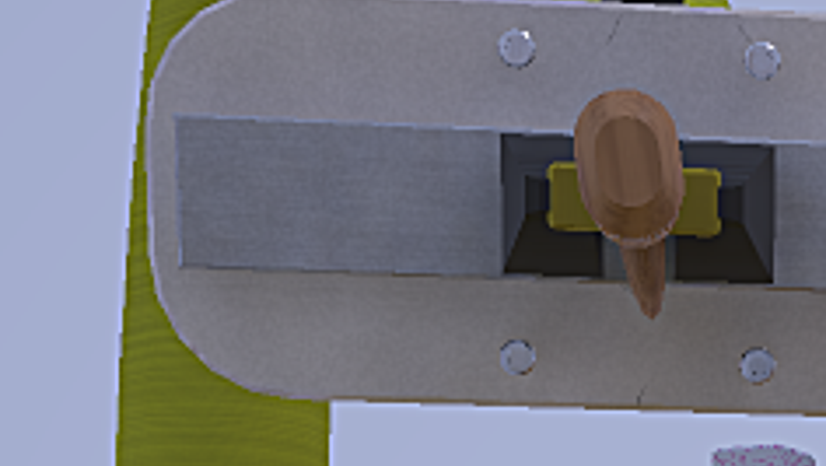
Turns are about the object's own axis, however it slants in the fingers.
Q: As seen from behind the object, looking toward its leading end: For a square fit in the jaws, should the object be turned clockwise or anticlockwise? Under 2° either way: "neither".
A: Anticlockwise
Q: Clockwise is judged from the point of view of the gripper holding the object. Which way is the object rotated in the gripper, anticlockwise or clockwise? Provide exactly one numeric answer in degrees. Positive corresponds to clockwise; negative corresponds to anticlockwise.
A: 8
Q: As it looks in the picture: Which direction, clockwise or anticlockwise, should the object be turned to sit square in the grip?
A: Clockwise
